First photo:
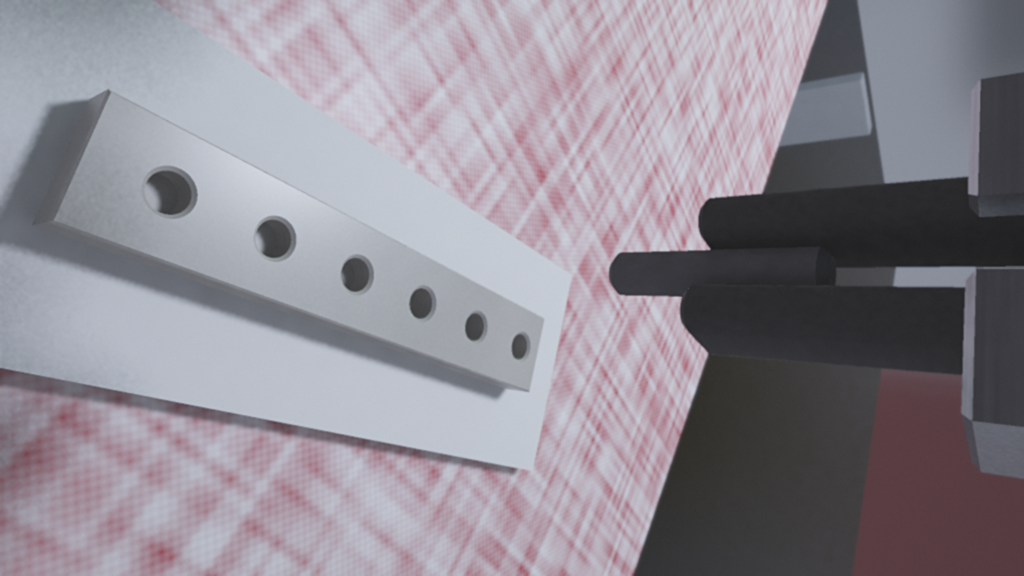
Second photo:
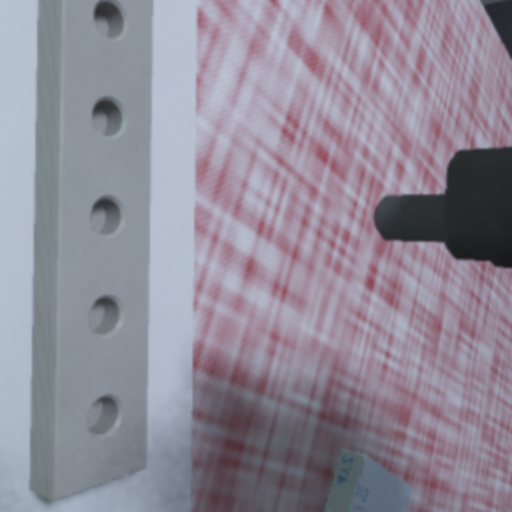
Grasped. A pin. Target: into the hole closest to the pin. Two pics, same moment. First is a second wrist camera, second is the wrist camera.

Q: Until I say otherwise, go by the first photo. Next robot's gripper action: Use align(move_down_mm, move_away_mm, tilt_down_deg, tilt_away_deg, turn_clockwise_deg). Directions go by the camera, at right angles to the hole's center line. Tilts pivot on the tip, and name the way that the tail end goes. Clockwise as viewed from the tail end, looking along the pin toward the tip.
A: align(0.1, -0.1, 0, 0, 0)
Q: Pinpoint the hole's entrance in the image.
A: [357, 274]
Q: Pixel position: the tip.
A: [615, 273]
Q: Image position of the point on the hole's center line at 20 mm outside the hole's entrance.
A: [406, 274]
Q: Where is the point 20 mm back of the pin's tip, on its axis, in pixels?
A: [720, 273]
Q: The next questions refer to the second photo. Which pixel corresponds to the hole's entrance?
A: [108, 216]
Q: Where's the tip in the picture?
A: [381, 217]
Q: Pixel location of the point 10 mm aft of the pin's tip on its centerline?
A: [433, 218]
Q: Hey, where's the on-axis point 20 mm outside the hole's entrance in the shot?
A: [160, 217]
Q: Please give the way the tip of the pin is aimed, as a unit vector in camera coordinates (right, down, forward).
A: [-0.77, 0.00, 0.64]
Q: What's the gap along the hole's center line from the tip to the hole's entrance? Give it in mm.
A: 79.2 mm
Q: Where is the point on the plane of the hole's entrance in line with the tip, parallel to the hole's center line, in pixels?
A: [108, 216]
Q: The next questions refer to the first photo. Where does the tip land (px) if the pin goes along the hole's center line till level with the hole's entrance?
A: [357, 274]
